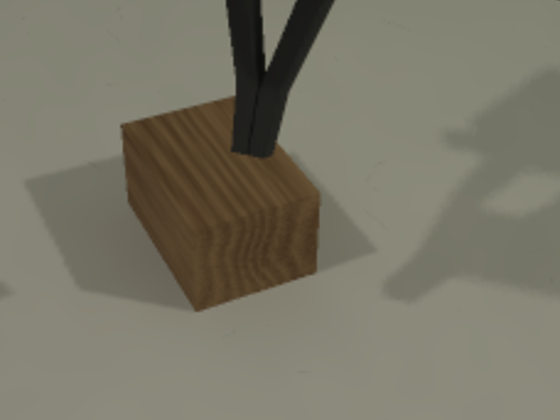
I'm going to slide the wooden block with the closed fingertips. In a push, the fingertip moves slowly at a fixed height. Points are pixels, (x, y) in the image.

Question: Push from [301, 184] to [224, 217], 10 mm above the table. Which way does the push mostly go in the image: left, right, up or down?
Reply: left

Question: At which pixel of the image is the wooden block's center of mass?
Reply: [217, 198]

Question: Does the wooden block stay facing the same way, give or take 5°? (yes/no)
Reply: yes
